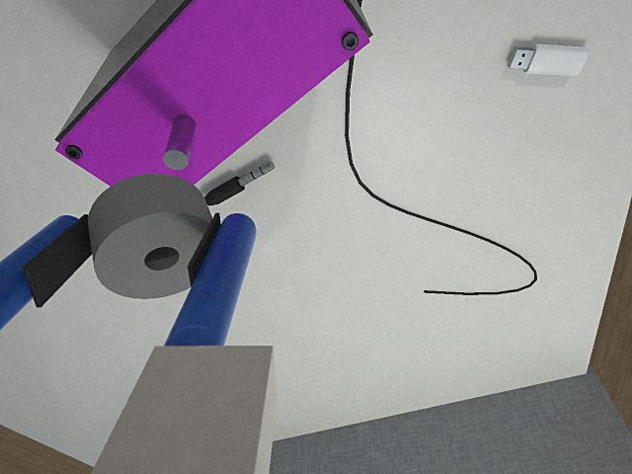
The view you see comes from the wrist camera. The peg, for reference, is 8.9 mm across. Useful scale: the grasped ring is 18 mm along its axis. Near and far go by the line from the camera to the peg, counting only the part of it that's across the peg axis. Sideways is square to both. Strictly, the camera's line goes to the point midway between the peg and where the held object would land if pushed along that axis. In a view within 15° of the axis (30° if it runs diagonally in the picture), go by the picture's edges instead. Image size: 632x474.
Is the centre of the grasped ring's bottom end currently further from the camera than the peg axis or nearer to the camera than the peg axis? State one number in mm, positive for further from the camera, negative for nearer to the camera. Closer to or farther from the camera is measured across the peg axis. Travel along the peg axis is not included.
-0.4
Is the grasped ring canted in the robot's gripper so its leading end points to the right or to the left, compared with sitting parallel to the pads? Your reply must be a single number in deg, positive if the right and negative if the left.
-25
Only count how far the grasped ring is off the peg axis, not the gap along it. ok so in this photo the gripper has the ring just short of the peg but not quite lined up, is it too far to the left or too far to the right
too far to the left
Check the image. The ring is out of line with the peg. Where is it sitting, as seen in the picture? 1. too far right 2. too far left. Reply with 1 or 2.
2
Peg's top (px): (175, 160)
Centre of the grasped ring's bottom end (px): (150, 218)
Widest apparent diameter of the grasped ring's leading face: 120 px
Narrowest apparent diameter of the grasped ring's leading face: 84 px
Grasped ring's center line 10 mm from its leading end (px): (157, 240)
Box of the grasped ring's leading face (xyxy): [88, 173, 206, 258]
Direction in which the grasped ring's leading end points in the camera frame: [-0.41, -0.68, 0.61]
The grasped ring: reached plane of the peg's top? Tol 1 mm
No
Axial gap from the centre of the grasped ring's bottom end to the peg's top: 33.8 mm
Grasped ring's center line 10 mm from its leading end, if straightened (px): (144, 241)
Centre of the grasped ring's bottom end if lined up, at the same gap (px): (160, 222)
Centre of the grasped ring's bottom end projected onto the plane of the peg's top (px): (168, 157)
